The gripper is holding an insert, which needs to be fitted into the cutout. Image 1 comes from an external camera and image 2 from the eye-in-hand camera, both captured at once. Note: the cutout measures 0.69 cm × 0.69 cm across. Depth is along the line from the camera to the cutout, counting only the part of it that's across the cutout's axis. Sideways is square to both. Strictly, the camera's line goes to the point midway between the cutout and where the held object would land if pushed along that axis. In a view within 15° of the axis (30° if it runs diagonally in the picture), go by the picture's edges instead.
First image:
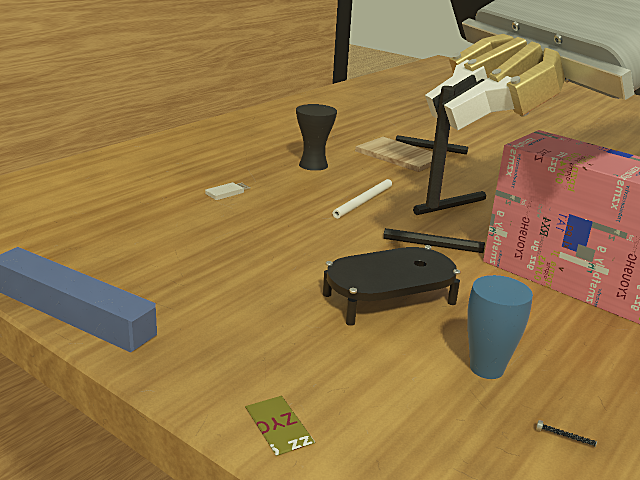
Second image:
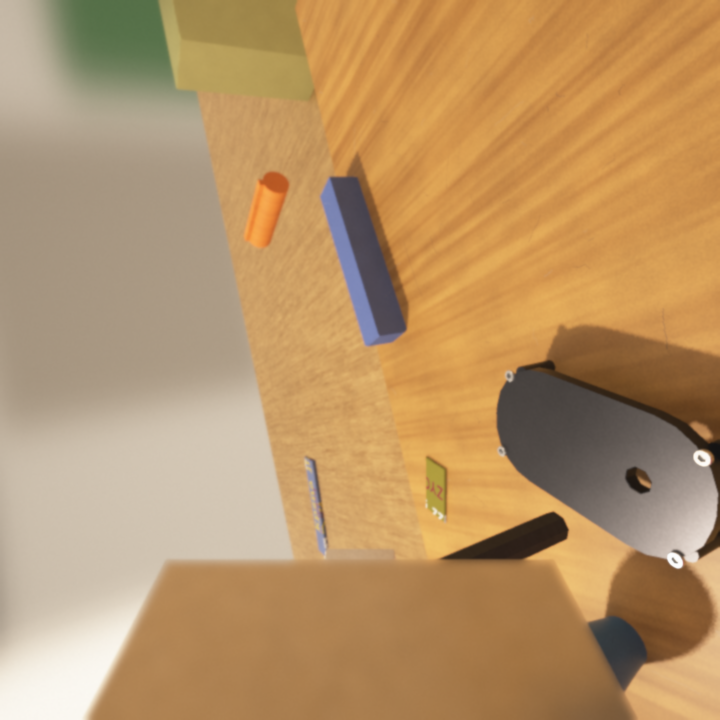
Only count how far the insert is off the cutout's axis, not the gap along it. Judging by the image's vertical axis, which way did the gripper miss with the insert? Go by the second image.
Down
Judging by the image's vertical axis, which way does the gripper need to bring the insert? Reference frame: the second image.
Up
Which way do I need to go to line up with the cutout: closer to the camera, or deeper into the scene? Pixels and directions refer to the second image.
Deeper into the scene.
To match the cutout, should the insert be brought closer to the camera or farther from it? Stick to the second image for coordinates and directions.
Farther
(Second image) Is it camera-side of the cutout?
Yes.
